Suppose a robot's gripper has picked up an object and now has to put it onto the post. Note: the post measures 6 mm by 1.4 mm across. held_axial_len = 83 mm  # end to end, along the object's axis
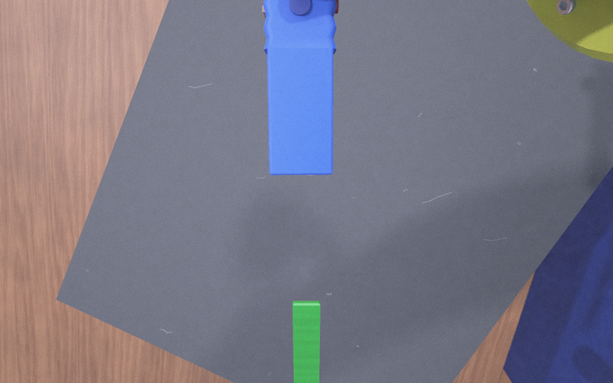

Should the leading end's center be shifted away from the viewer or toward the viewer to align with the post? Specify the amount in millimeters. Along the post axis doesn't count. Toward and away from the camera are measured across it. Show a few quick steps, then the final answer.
Leading end at x=301, y=172, post at x=306, y=302
Gap along the axis ≈ 29.5 mm
Pushed straight on, it lands at x=301, y=300
Its miss has a component of 2.1 px away from the viewer
Scale that way ≈ 2.9 px/mm
Offset = 2.1 / 2.9 = 0.7 mm
Answer: 0.7 mm toward
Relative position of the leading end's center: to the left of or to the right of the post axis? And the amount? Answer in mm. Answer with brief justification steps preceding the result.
Leading end at x=301, y=172, post at x=306, y=302
Gap along the axis ≈ 29.5 mm
Pushed straight on, it lands at x=301, y=300
Its miss has a component of 4.6 px to the left
Scale that way ≈ 4.58 px/mm
Offset = 4.6 / 4.58 = 1.0 mm
Answer: 1.0 mm left
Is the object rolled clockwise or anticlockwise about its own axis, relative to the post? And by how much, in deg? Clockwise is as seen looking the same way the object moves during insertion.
1 degree anticlockwise
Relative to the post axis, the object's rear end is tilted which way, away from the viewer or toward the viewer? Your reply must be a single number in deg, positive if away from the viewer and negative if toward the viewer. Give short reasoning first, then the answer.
If it were straight, the object would be seen about 71° from end-on
It's seen about 84° from end-on
Its rear end leans 84 - 71 = 13° away from the viewer, so its leading end points toward the viewer
Answer: 13
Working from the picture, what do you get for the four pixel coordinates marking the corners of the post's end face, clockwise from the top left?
x=292, y=300, x=320, y=300, x=320, y=304, x=292, y=304
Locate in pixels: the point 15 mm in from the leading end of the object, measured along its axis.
x=300, y=92
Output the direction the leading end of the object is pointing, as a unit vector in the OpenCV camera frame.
[0.01, 0.99, 0.16]
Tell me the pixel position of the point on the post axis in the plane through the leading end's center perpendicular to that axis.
x=306, y=174
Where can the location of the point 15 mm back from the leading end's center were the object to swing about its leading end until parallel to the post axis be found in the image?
x=300, y=92
